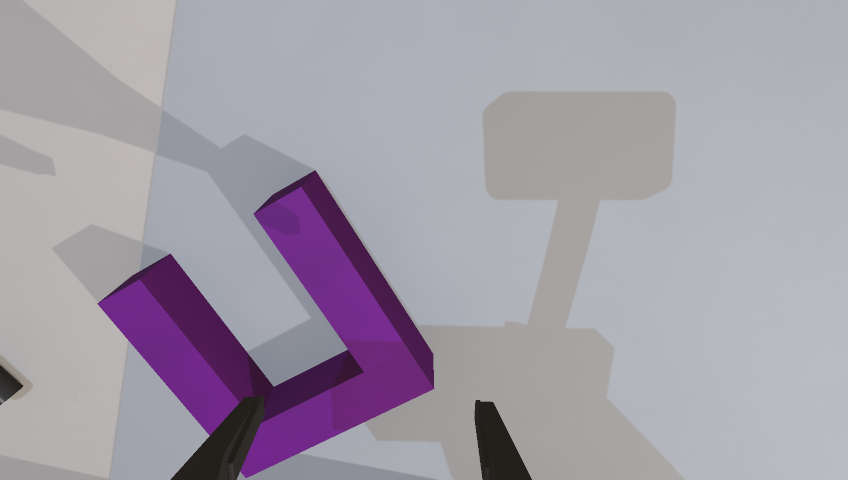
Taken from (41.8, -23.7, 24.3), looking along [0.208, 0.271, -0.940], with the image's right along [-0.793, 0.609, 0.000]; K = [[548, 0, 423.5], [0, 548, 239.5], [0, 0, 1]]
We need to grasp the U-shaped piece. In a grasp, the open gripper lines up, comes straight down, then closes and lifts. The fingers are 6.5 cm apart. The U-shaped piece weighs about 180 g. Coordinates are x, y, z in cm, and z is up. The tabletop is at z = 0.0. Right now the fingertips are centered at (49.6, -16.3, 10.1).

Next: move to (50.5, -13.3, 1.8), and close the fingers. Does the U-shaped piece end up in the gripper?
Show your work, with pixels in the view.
Open fingertips: (341, 347) and (480, 350)
Their height above the table: 1.8 cm
Way in: clear.
The fingers overlap it by 1.2 cm from their tips.
Width at the pads: 3.1 cm
Once gripped, the pads press on it about 20° from head-on.
Weight: about 180 g
Center of mass: (290, 345), 4.7 cm horizontally from the middle of where it's gripped
The pads can hold that.
Answer: Yes
